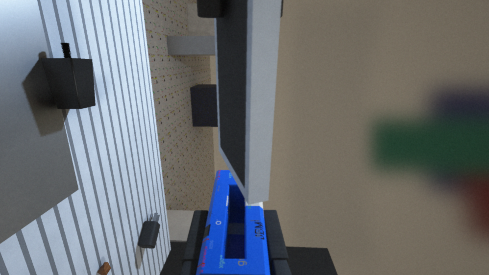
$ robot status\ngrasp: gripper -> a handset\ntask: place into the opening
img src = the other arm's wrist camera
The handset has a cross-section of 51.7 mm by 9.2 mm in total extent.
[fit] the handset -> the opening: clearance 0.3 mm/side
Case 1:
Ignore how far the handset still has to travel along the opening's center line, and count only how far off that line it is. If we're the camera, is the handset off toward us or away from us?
away from us

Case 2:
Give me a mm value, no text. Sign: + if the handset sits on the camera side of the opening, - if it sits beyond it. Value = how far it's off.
-7.1

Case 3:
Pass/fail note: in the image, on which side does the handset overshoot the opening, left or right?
Right

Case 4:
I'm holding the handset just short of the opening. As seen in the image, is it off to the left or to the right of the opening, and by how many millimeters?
To the right, 2.0 mm

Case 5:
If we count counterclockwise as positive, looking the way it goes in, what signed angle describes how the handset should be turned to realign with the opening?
-19°

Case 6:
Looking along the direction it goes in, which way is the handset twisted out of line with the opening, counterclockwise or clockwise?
It's twisted 19° counterclockwise out of line.
